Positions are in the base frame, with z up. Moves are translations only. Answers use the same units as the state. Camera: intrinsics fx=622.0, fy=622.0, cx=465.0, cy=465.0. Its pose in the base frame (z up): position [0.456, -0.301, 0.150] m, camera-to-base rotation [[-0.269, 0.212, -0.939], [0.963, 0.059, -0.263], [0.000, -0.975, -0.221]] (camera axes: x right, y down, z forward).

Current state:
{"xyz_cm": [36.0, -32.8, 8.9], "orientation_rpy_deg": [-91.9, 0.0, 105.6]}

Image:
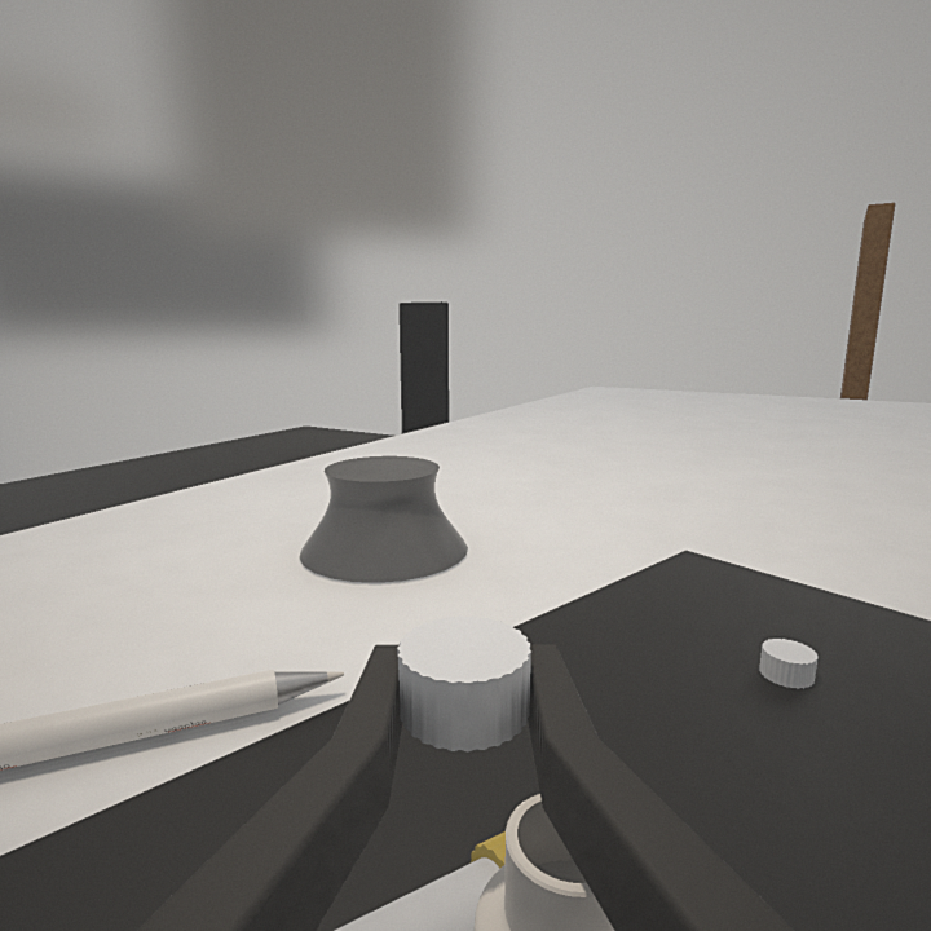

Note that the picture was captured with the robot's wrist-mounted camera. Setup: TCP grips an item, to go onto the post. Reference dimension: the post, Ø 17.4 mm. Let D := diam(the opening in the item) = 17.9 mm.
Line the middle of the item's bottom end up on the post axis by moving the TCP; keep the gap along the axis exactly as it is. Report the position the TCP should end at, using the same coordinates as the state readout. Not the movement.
[37.7, -30.8, 8.9]
